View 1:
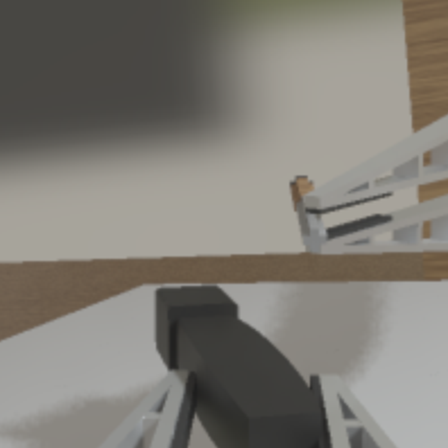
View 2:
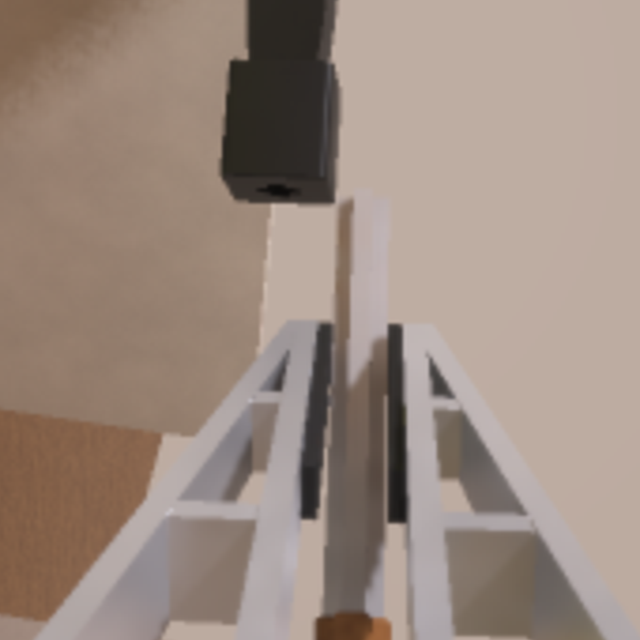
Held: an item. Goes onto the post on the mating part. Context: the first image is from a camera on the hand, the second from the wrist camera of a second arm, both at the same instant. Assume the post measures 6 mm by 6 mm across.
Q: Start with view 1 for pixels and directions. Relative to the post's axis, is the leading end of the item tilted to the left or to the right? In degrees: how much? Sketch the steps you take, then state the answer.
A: Leading end at (187, 317)
50 mm back along its center line: (244, 392)
If it were straight, that would be at (160, 406)
The difference has a component of 82.5 px to the right
At about 5.68 px/mm, that's 82.5 / 5.68 = 14.5 mm
Its back end leans asin(14.5 / 50) = 17° that way, so its leading end points to the left
Answer: 17 degrees left

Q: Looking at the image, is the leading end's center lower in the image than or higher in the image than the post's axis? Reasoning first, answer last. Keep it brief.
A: Leading end at (187, 317), post at (314, 240)
Gap along the axis ≈ 20.5 mm
Pushed straight on, it lands at (194, 292)
Its miss has a component of 55.6 px toward the bottom of the picture
Scale that way ≈ 3.78 px/mm
Offset = 55.6 / 3.78 = 14.7 mm
Answer: lower

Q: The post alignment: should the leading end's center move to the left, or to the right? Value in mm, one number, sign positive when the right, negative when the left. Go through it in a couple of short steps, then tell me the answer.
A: Leading end at (187, 317), post at (314, 240)
Gap along the axis ≈ 20.5 mm
Pushed straight on, it lands at (194, 292)
Its miss has a component of 118.8 px to the left
Scale that way ≈ 3.95 px/mm
Offset = 118.8 / 3.95 = 30.1 mm
Answer: +30.1

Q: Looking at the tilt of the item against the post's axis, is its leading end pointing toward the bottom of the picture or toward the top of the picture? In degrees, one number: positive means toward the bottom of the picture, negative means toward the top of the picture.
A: +3

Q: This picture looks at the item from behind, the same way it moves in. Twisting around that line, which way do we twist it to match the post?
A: Counterclockwise.

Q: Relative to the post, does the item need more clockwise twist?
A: No.
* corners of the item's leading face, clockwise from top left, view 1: (154, 287), (219, 284), (219, 346), (155, 351)
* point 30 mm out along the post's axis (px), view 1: (322, 271)
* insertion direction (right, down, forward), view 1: [0.10, -0.24, 0.97]
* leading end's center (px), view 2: (278, 191)
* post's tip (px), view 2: (363, 202)
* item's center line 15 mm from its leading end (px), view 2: (285, 93)
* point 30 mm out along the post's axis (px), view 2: (368, 6)
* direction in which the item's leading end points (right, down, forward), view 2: [-0.07, 0.95, -0.31]
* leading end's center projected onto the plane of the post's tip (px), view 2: (270, 318)

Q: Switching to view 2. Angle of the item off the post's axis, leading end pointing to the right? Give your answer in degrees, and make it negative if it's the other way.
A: -1
